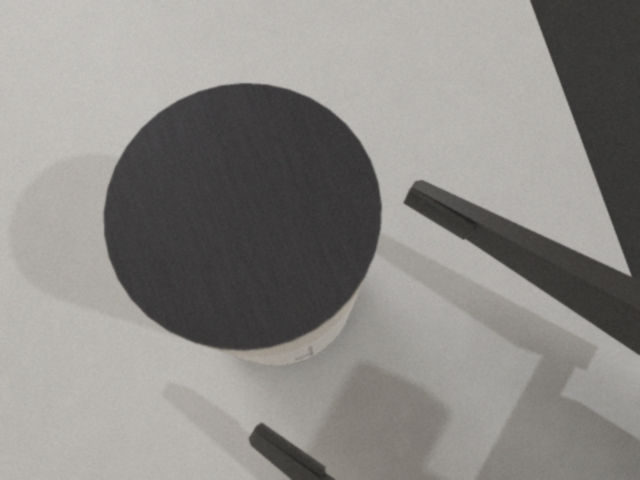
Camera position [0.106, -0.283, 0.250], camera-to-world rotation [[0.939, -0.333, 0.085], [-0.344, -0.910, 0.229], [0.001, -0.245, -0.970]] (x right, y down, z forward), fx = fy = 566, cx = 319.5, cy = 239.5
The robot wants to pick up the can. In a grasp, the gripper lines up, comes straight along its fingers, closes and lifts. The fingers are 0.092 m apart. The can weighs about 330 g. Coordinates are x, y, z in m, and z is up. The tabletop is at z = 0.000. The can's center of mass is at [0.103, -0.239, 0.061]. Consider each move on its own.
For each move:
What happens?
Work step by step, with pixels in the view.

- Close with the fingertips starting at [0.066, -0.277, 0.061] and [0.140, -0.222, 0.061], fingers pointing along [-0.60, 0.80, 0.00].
Open fingertips: [195, 407] and [348, 181]
Their height above the table: 0.061 m
Way in: clear.
The fingers overlap it by 0.025 m from their tips.
Width at the pads: 0.062 m
Once gripped, the pads press on it about 15° from head-on.
Weight: about 330 g
Center of mass: [266, 261]
The pads can hold that.
Answer: It's held firmly, and lifts cleanly.

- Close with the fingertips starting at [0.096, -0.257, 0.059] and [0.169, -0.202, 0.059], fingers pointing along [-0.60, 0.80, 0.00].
Open fingertips: [262, 318] and [403, 109]
Their height above the table: 0.059 m
Way in: a finger hits the can at [307, 350].
Answer: A finger hits the can on the way in.

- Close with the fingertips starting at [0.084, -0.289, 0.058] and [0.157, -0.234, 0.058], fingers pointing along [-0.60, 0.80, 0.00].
Open fingertips: [259, 423] and [405, 197]
Their height above the table: 0.058 m
Way in: clear.
The fingers overlap it by 0.005 m from their tips.
They meet a corner or a slope.
That's too steep for friction to hold.
Answer: It slips out as the fingers close.

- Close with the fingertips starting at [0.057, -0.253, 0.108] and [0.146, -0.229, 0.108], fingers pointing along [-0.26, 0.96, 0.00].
Open fingertips: [91, 335] and [386, 137]
Their height above the table: 0.108 m
Way in: clear.
The fingers overlap it by 0.032 m from their tips.
Width at the pads: 0.065 m
Once gripped, the pads press on it head-on.
Weight: about 330 g
Center of mass: [266, 261]
The pads can hold that.
Answer: It's held firmly, and lifts cleanly.

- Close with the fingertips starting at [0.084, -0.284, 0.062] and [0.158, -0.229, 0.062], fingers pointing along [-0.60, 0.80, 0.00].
Open fingertips: [254, 409] and [403, 182]
Their height above the table: 0.062 m
Way in: clear.
The fingers overlap it by 0.009 m from their tips.
They meet a corner or a slope.
That's too steep for friction to hold.
Answer: It slips out as the fingers close.
